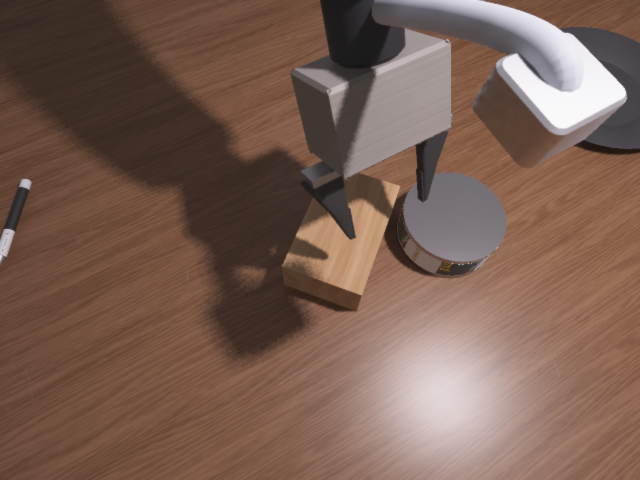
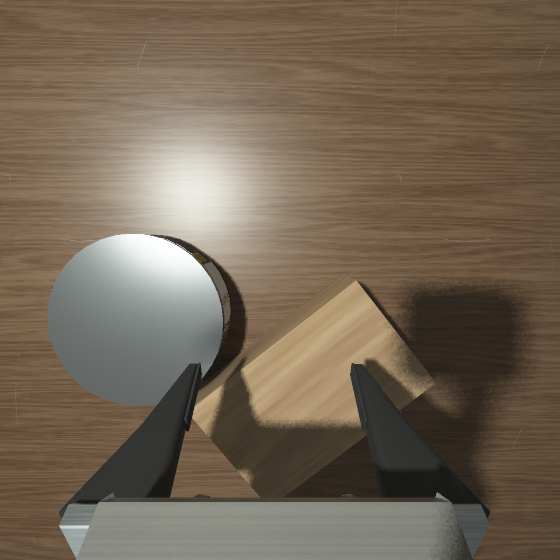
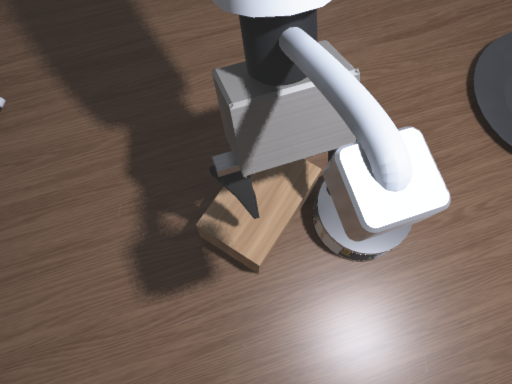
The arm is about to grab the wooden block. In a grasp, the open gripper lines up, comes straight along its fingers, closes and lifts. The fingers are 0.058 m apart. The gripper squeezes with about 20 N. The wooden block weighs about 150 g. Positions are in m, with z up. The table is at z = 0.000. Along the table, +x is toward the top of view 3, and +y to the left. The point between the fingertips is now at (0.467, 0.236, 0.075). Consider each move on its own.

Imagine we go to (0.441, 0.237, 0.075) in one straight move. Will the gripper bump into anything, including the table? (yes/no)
no

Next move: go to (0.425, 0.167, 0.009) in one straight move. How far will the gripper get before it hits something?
About 0.061 m

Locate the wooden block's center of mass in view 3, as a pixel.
(260, 203)

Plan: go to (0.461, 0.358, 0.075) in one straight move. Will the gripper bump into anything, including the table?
No

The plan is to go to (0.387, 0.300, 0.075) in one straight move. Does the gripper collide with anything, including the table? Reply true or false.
false
